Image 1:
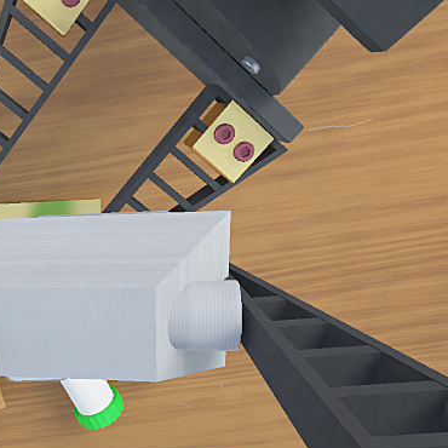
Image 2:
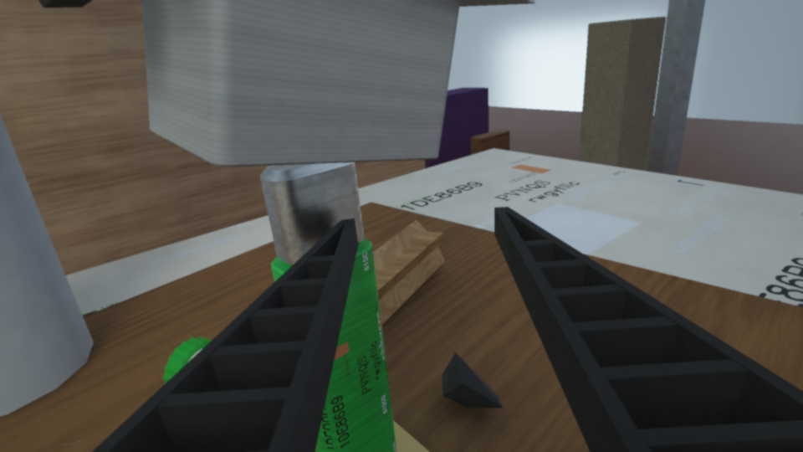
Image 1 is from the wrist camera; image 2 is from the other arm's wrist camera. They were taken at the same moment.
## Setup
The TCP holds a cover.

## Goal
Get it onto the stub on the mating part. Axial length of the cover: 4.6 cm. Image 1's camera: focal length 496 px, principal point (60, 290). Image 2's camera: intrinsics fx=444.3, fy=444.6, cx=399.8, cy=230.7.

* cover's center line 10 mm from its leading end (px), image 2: (304, 76)
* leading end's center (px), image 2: (301, 145)

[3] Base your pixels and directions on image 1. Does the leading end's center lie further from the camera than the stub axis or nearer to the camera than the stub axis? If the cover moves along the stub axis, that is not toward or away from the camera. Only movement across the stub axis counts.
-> nearer

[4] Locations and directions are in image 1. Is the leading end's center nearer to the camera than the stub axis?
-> yes
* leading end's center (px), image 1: (103, 261)
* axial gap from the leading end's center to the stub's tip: 12.2 mm

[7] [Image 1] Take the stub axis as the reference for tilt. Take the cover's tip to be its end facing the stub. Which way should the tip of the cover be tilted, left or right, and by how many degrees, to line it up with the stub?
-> Left, 12 degrees

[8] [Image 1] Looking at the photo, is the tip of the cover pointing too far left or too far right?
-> It's pointing too far right.
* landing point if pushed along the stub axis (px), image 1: (100, 246)

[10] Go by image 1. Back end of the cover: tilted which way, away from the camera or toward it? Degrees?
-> Toward the camera, 4°

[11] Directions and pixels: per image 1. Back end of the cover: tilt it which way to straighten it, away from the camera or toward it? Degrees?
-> Away from the camera, 4°

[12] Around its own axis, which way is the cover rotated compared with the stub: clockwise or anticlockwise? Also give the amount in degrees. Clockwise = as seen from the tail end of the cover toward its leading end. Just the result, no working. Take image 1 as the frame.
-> 2° anticlockwise

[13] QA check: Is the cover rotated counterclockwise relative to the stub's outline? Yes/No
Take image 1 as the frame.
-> Yes
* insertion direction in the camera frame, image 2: [0.08, 0.92, 0.38]
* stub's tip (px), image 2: (307, 160)
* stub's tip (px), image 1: (37, 367)
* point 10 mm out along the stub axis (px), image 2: (300, 120)
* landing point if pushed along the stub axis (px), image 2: (314, 220)
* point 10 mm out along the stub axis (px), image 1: (35, 385)
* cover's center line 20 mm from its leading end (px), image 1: (92, 286)
